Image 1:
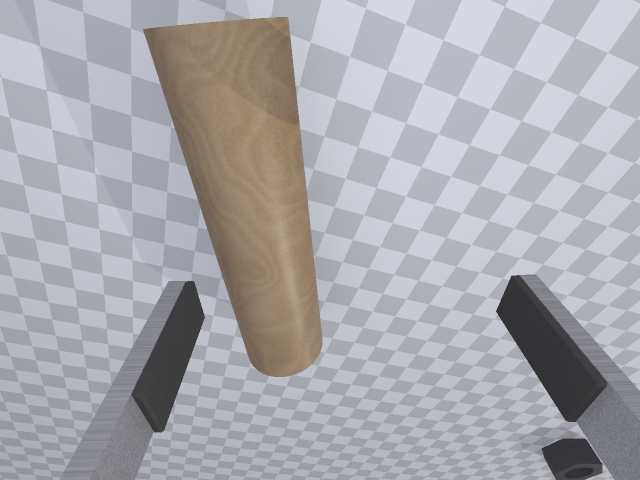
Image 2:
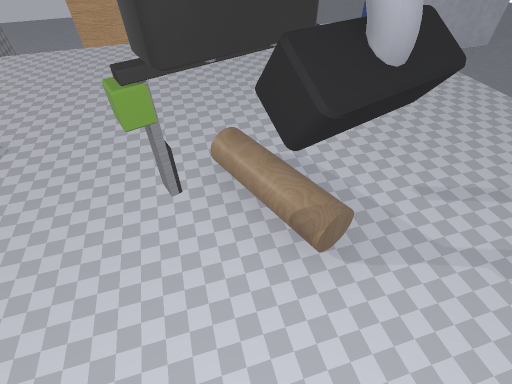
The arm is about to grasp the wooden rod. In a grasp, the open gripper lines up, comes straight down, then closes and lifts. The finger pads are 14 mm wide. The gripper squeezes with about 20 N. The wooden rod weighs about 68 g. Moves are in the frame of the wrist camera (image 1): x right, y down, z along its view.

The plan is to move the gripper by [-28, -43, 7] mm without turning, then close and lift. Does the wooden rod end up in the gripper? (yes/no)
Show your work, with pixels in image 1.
Open fingertips: [112, 145] and [393, 142]
Their height above the table: 19 mm
Way in: clear.
The fingers overlap it by 16 mm from their tips.
Width at the pads: 34 mm
Once gripped, the pads press on it about 5° from head-on.
Weight: about 68 g
Center of mass: [261, 231], 32 mm horizontally from the middle of where it's gripped
The pads can hold that.
Answer: yes
